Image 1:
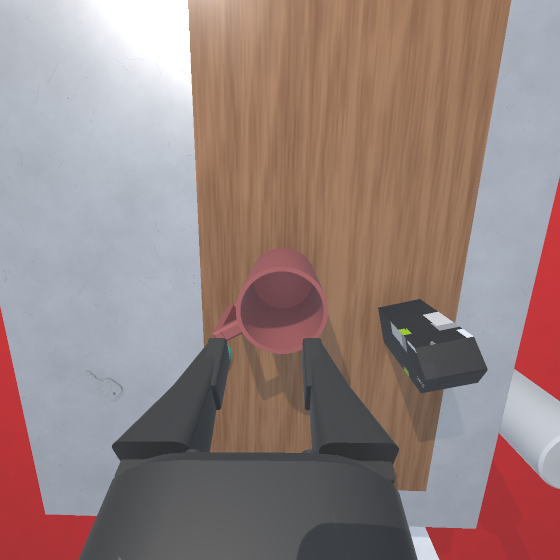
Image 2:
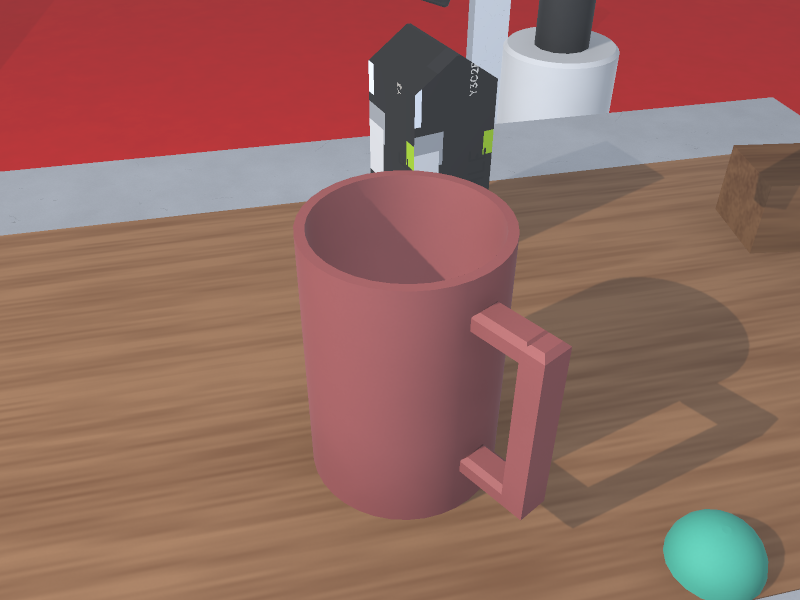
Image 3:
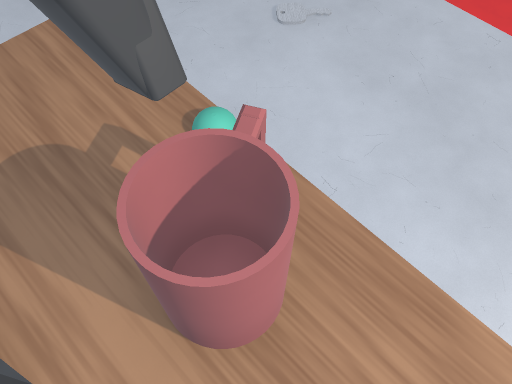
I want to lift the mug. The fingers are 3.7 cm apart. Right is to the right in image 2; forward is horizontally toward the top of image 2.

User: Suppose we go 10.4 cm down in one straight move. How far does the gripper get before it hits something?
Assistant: About 7.9 cm
